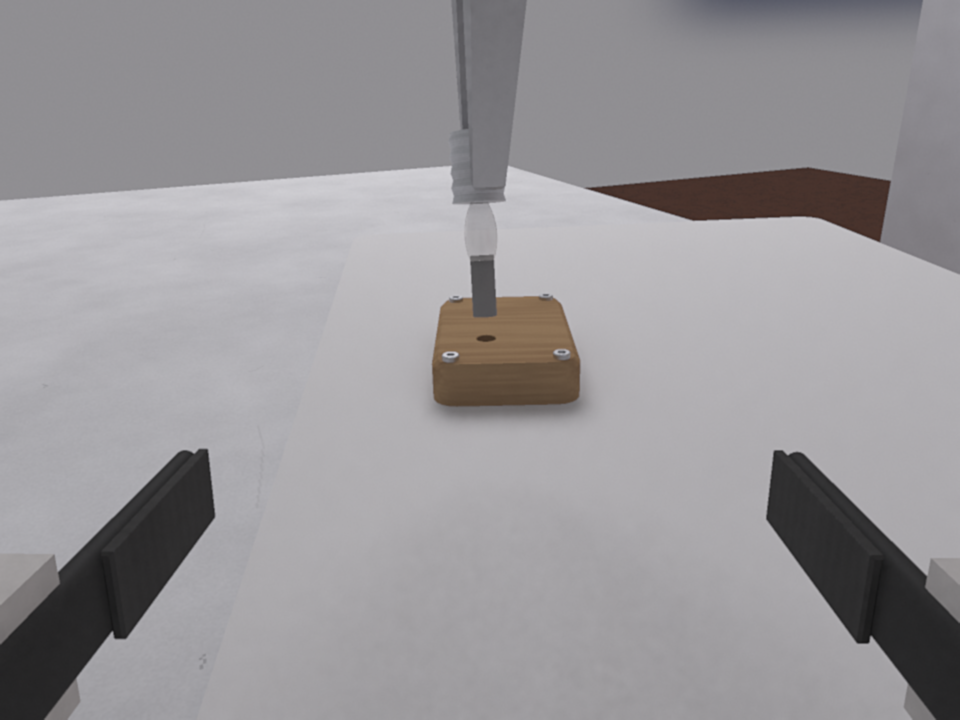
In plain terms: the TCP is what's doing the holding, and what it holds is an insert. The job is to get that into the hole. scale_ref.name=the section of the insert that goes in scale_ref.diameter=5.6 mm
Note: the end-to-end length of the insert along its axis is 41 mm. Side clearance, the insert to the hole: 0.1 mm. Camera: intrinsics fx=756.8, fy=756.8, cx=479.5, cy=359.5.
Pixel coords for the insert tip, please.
[485, 316]

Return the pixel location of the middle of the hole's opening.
[486, 338]

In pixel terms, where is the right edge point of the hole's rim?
[495, 338]

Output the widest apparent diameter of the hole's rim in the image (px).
19 px

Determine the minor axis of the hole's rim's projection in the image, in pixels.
7 px

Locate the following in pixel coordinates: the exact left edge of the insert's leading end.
[473, 316]

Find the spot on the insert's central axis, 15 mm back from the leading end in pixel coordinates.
[481, 250]

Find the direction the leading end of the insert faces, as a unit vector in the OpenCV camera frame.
[0.05, 0.99, 0.15]

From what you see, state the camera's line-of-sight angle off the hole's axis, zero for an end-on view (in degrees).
69.6 degrees

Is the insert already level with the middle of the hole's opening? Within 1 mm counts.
no

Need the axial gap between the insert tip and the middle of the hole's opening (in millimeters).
23 mm

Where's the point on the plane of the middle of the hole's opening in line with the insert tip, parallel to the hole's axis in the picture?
[487, 404]

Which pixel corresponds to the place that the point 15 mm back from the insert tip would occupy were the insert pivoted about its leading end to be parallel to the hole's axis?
[483, 252]

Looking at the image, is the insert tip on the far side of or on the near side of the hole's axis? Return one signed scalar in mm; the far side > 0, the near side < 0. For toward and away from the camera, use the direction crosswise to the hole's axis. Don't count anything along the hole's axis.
-46

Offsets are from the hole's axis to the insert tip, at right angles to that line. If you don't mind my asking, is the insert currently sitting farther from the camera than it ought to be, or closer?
closer

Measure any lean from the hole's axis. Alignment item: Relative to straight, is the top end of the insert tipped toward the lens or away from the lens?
The top end is tipped 13.3° away from the lens.

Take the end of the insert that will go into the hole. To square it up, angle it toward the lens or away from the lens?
Away from the lens
